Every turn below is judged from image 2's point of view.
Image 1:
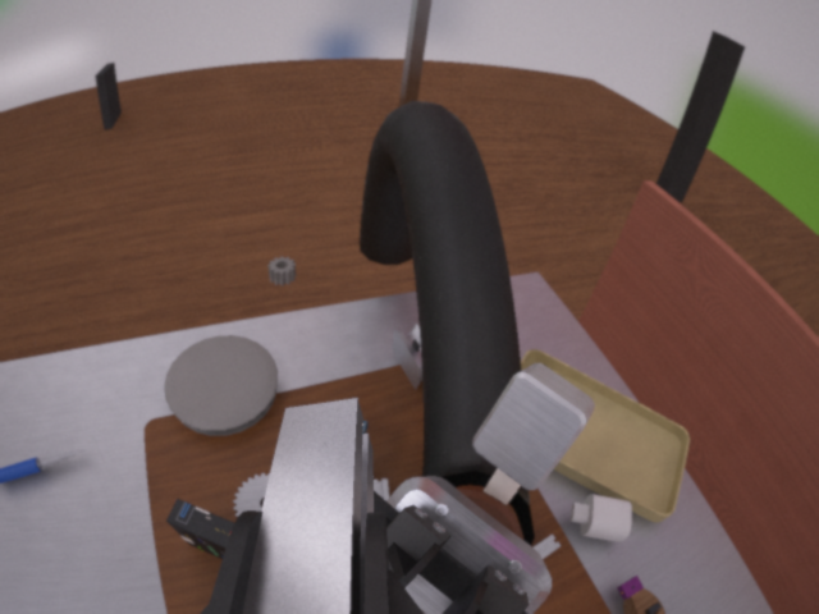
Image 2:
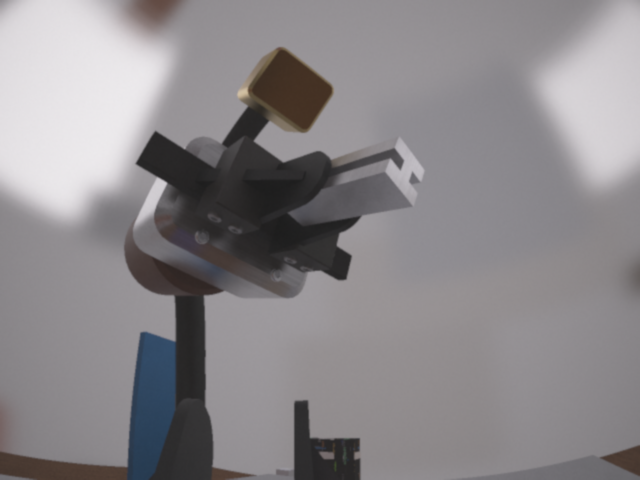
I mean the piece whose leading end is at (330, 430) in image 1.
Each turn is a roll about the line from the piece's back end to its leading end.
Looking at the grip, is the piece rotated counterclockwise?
No
